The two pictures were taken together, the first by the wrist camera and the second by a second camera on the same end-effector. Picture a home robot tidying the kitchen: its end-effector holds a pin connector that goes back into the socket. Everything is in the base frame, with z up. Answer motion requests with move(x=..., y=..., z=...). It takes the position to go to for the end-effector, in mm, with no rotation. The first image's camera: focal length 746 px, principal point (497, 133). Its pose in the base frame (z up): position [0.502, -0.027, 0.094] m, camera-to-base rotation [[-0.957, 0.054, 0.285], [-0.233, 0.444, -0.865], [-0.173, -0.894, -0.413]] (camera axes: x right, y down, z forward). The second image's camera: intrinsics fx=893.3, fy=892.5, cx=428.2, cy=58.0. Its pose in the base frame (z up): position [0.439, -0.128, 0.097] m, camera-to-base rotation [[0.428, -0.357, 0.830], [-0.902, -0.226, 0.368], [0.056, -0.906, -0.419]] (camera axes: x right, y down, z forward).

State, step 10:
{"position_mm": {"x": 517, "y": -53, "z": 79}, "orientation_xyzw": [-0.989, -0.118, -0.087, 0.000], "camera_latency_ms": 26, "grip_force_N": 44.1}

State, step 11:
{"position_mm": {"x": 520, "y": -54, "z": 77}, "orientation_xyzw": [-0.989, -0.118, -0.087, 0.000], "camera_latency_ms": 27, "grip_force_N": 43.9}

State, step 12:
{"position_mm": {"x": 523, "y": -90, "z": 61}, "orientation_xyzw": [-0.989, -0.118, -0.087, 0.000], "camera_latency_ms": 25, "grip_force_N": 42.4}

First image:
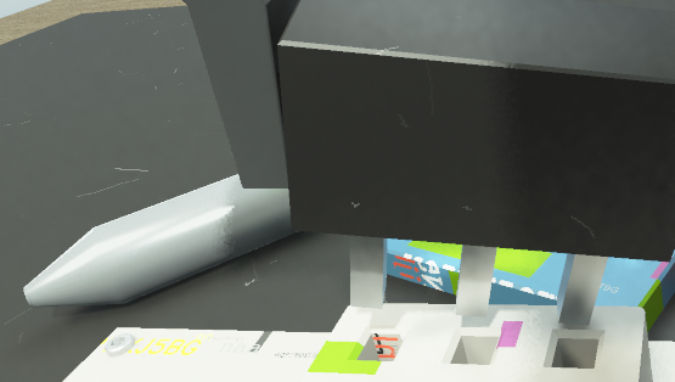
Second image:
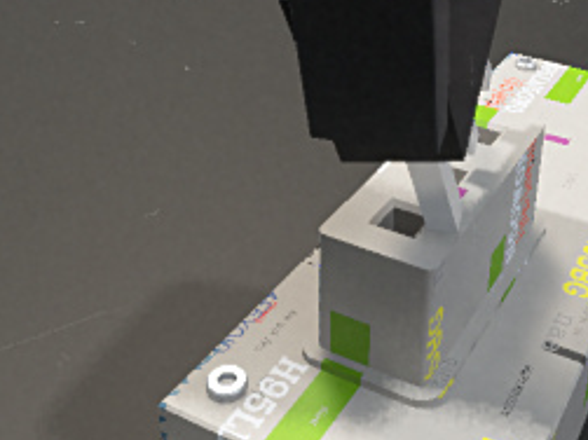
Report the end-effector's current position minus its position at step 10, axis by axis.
{"x": 6, "y": -37, "z": -18}
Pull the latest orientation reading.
[-0.989, -0.118, -0.087, 0.000]
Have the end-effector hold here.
move(x=523, y=-90, z=61)
